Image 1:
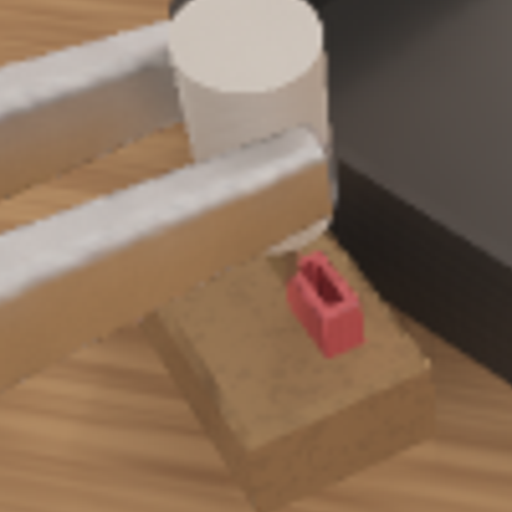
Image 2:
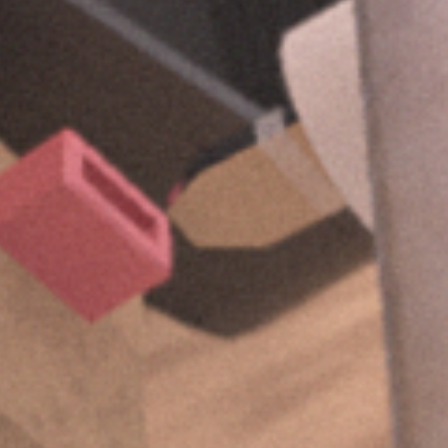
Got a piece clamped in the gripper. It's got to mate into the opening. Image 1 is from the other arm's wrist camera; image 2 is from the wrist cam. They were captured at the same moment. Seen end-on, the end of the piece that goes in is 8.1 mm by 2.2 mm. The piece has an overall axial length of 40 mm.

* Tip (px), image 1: (280, 274)
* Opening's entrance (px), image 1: (321, 283)
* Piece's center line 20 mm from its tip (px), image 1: (264, 165)
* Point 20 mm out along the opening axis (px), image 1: (306, 168)
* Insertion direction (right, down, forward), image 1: [0.02, 0.64, 0.77]
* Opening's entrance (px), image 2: (121, 200)
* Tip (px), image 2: (181, 224)
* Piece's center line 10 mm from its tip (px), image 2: (304, 161)
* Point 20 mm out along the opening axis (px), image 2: (344, 57)
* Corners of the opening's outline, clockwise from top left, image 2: (82, 152), (158, 221), (159, 247), (82, 178)
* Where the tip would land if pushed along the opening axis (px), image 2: (126, 259)
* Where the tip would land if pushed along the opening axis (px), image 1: (284, 301)

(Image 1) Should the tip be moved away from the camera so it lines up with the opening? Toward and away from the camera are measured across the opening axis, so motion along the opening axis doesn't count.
Yes

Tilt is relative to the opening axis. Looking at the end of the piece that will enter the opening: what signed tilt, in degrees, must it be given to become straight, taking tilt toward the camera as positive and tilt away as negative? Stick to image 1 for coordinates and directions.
5°

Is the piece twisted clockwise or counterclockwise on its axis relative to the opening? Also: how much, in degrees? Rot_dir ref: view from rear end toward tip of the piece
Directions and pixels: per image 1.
1 deg counterclockwise

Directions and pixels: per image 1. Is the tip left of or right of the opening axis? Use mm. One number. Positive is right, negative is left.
-5

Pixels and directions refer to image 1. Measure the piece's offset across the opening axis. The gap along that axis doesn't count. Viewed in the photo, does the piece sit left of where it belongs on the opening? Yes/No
Yes

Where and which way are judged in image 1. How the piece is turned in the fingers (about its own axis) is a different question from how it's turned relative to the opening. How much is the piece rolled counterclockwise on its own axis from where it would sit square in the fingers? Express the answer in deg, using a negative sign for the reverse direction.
0
